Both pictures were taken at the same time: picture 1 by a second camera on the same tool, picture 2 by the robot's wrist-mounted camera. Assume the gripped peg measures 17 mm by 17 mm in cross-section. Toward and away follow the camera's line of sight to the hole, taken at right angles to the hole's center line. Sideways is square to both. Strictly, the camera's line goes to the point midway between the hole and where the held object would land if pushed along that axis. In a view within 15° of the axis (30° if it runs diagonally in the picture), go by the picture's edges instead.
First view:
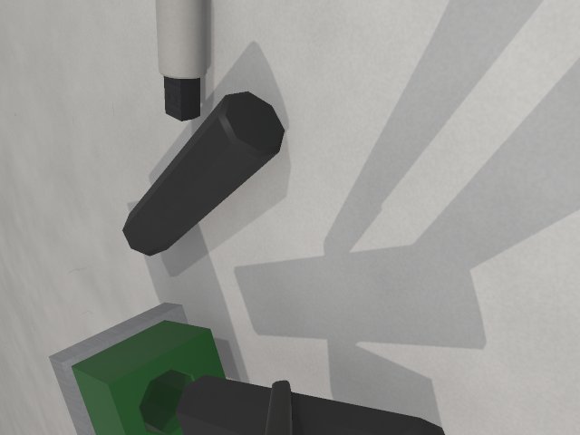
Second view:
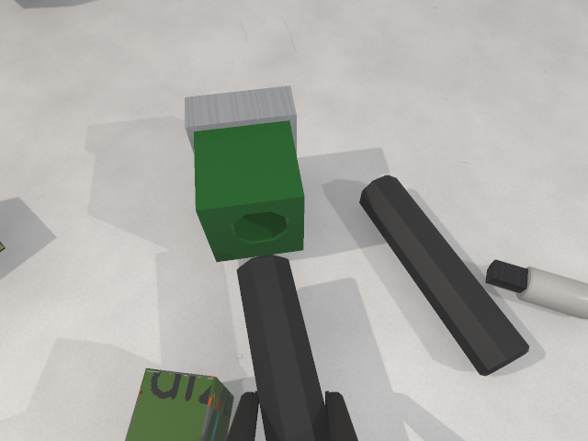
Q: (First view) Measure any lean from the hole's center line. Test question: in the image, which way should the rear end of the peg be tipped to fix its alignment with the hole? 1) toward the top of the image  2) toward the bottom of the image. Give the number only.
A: 2
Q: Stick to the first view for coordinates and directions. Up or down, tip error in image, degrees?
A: Down 3°
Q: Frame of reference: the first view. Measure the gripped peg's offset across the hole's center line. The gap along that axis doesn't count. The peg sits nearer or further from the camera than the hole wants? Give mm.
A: Further, 3 mm.
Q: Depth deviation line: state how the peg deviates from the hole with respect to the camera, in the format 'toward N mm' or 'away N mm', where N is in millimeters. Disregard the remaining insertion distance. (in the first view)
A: away 3 mm
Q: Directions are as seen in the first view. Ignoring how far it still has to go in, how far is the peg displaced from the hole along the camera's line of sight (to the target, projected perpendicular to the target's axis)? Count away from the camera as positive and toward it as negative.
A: +3 mm
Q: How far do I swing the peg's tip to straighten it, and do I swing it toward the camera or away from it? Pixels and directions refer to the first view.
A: 4°, toward the camera
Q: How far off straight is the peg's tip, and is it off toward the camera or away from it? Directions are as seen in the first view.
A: 4°, away from the camera
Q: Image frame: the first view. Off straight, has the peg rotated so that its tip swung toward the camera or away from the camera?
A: Away from the camera
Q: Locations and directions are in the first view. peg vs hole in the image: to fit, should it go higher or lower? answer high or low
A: low
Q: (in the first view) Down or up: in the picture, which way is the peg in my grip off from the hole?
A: up
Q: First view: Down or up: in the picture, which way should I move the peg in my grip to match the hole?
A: down
